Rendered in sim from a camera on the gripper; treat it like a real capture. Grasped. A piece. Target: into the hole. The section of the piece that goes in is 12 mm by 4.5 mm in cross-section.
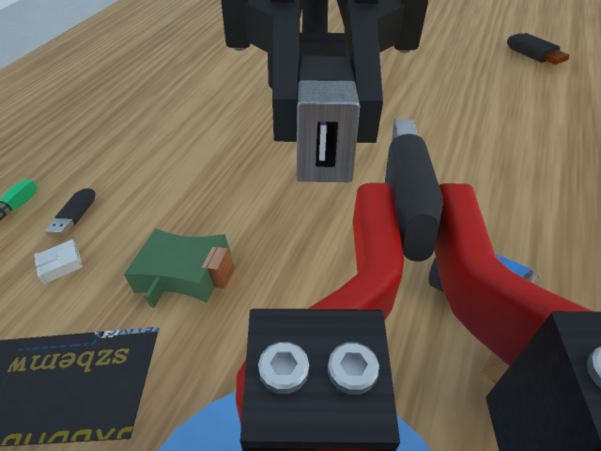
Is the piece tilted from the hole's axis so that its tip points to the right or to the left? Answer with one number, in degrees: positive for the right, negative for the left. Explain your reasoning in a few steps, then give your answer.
Tip at (400, 143)
30 mm back along its center line: (413, 205)
If it were straight, that would be at (424, 220)
The difference has a component of 9.1 px to the left
At about 5.48 px/mm, that's 9.1 / 5.48 = 1.7 mm
Its tail end leans asin(1.7 / 30) = 3° that way, so its tip points to the right
Answer: 3
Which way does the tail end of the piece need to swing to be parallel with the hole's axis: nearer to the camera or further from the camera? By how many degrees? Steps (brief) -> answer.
If it were straight, the piece would be seen about 30° from end-on
It's seen about 23° from end-on
Its tail end leans 30 - 23 = 7° nearer to the camera, so its tip points further from the camera
Answer: 7° further
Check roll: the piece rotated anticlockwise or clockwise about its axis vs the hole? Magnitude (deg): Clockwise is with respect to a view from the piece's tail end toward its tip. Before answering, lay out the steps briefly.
Across its tip, its midline runs from (391, 142) to (410, 143)
Matched to the hole, that would run from (391, 142) to (410, 143)
So it's rolled about 0°
Answer: 0°
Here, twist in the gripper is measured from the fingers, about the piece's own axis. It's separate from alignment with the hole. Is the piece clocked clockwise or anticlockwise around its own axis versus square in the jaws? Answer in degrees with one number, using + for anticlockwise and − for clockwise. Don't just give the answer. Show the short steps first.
Across its tip, its midline runs from (391, 142) to (410, 143)
Square in the fingers, that would run from (391, 142) to (410, 143)
So it's rolled about 0°
Answer: 0
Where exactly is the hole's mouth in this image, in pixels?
(326, 145)
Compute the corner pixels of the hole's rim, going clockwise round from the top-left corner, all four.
(317, 121), (338, 121), (335, 167), (315, 166)
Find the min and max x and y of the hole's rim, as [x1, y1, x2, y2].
[315, 121, 338, 167]
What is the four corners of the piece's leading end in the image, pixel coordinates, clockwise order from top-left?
(394, 118), (413, 119), (406, 166), (388, 165)
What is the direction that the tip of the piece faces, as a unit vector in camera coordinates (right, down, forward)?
[0.11, -0.52, 0.84]
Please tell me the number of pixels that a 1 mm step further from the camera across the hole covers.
3.6
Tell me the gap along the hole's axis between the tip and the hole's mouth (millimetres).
1.9
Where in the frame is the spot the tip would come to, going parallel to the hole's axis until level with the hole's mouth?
(399, 139)
